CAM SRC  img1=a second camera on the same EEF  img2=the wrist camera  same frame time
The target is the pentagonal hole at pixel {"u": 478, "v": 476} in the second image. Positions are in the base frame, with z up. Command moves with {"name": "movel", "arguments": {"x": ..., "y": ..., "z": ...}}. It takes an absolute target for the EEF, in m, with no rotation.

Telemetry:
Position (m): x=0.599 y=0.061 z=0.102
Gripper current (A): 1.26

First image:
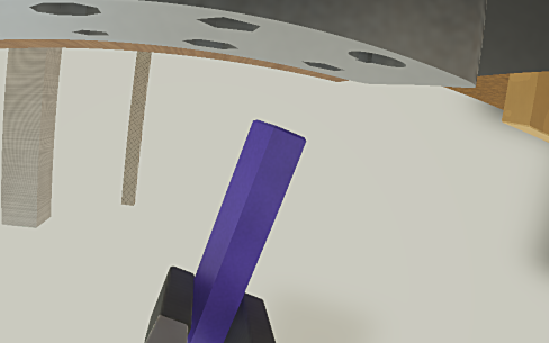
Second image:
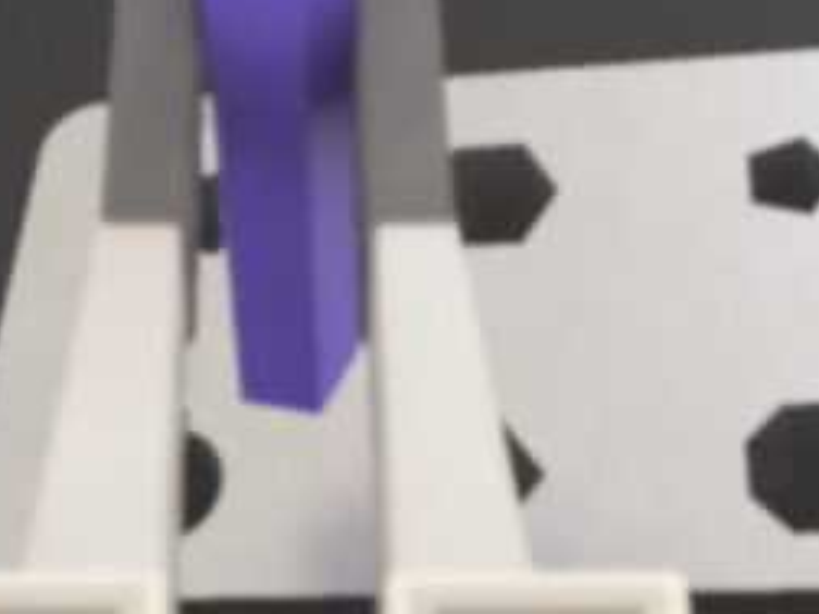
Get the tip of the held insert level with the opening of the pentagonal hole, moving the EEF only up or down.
{"name": "movel", "arguments": {"x": 0.599, "y": 0.061, "z": 0.082}}
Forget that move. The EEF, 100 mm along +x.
{"name": "movel", "arguments": {"x": 0.699, "y": 0.061, "z": 0.102}}
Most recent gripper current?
1.26 A
